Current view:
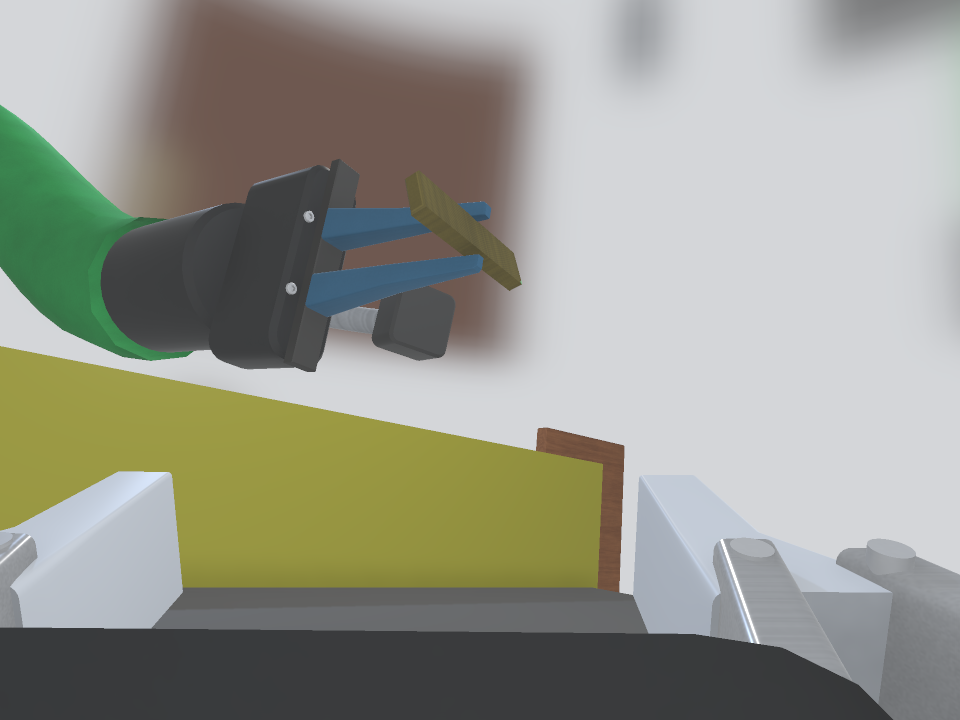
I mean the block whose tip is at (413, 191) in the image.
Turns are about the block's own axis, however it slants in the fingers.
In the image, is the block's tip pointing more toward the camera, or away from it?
Toward
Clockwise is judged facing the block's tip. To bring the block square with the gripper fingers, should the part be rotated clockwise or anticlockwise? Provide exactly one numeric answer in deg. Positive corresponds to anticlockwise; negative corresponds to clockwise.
-22
